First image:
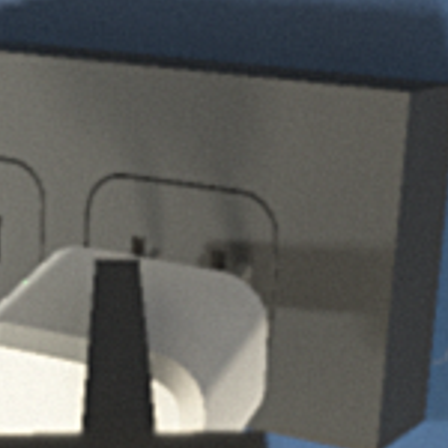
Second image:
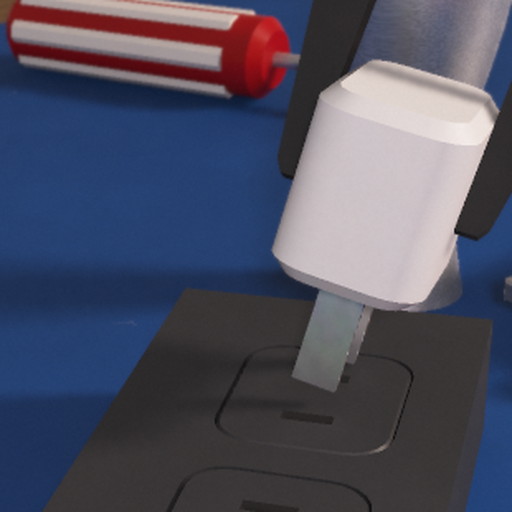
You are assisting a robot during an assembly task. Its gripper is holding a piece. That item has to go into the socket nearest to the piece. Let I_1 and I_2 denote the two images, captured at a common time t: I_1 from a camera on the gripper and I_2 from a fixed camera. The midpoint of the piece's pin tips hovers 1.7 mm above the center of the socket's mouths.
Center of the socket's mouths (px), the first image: (176, 268)
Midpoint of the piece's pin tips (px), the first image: (201, 276)
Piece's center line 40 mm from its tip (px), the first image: (81, 415)
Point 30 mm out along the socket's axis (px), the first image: (61, 306)
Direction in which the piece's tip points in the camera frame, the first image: [0.38, -0.45, 0.81]
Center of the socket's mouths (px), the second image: (315, 396)
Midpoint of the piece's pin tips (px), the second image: (323, 371)
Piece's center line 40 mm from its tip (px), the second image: (411, 109)
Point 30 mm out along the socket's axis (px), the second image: (323, 200)
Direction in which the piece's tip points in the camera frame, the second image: [-0.20, 0.89, 0.40]
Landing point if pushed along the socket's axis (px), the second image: (323, 381)
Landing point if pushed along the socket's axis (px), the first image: (207, 274)

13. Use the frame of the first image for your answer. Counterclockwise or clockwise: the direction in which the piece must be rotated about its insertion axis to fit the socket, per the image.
counterclockwise

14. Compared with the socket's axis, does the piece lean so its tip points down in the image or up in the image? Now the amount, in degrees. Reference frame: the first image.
Up, 15°

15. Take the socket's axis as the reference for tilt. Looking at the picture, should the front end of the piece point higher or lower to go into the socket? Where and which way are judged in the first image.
lower

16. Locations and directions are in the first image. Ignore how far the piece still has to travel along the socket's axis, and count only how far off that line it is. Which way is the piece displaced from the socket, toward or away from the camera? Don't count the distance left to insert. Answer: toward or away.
toward

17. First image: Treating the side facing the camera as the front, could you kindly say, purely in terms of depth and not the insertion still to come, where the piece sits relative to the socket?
In front of it

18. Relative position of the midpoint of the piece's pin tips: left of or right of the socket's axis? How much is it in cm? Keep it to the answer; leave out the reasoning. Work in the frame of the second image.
Right, 0.09 cm

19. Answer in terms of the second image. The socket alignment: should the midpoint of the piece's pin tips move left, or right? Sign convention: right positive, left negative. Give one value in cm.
-0.09
